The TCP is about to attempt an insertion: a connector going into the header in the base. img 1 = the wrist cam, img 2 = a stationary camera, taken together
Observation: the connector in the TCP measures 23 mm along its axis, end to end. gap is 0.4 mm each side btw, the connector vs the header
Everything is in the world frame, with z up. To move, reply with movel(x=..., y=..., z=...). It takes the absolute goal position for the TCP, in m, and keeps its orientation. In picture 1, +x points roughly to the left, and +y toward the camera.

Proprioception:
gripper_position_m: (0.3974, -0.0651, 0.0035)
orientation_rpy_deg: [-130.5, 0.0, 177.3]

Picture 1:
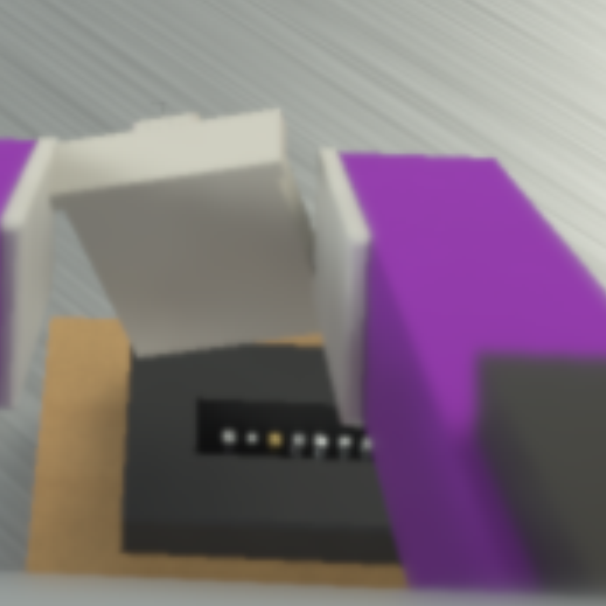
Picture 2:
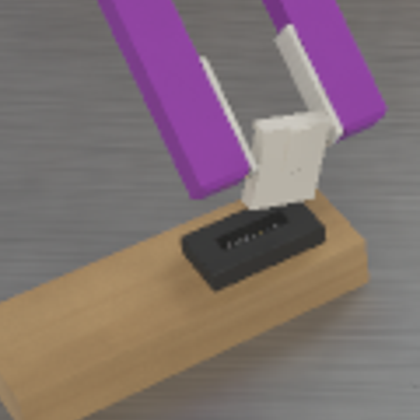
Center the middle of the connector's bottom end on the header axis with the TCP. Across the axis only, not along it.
movel(x=0.3918, y=-0.0608, z=0.0035)

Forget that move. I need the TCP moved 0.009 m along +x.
movel(x=0.4064, y=-0.0651, z=0.0035)
